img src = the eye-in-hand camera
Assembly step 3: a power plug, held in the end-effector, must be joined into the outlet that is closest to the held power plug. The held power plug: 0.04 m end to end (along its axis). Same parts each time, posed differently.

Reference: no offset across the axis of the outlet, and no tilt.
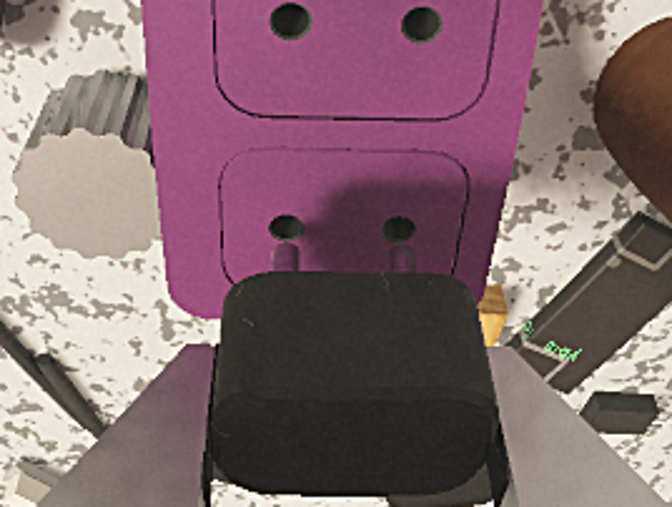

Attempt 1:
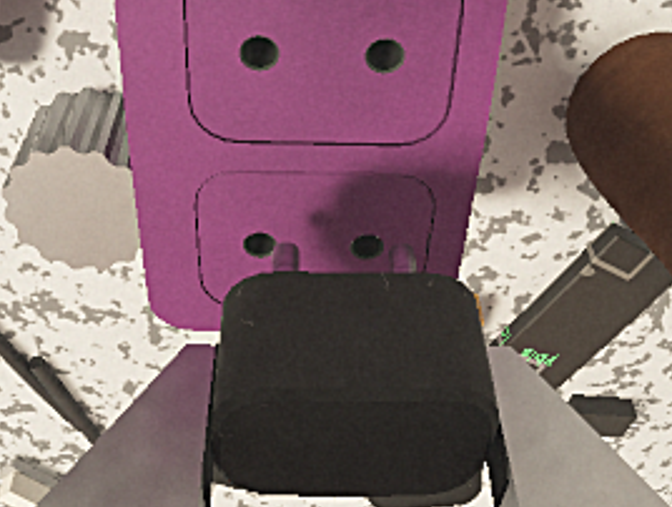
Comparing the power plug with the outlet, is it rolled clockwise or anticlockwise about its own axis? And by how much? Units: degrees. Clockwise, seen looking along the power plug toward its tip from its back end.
0°

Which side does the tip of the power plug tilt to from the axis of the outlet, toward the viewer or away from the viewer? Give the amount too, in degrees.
0°

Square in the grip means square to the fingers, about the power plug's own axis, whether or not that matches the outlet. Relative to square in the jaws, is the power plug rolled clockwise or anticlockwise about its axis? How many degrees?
0°

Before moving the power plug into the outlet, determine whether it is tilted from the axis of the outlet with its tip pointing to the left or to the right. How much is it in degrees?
0°

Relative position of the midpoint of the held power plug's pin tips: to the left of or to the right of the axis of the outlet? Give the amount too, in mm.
5 mm right

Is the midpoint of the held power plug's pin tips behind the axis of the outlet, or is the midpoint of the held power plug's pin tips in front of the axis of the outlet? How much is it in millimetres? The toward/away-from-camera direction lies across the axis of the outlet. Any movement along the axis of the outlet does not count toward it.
7 mm in front

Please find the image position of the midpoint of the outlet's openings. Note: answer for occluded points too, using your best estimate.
[313, 246]
